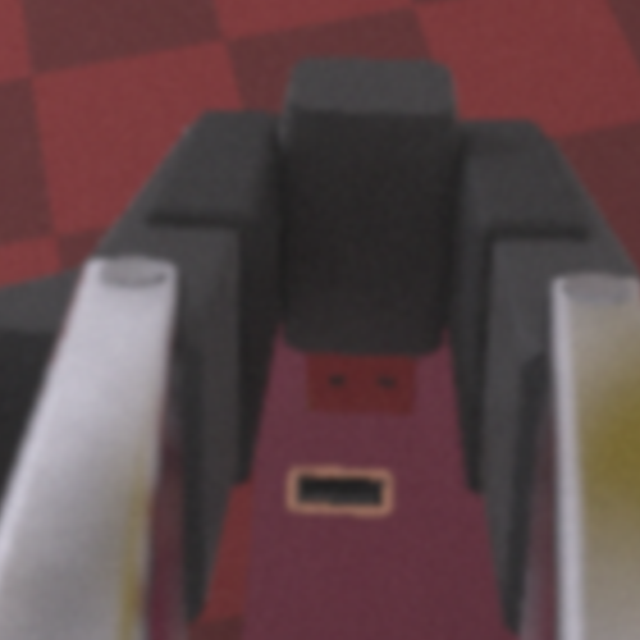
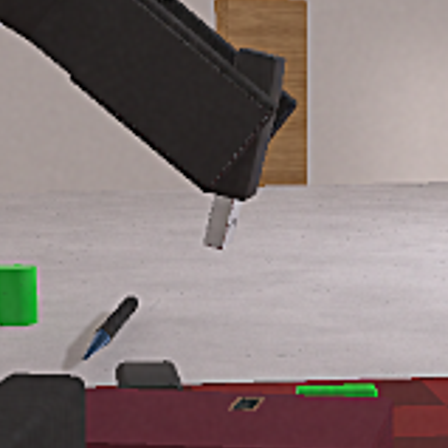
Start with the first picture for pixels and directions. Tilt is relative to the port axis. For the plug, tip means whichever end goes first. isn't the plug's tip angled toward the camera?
yes

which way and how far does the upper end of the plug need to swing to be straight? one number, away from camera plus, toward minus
-14°

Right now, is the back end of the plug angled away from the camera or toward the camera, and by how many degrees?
Away from the camera, 14 degrees

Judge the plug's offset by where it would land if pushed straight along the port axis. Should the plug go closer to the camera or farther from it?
Farther

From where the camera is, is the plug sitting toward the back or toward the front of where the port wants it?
front

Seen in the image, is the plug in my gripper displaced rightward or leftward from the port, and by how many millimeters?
Rightward, 2.6 mm

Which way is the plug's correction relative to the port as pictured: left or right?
Left

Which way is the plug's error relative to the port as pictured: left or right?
Right
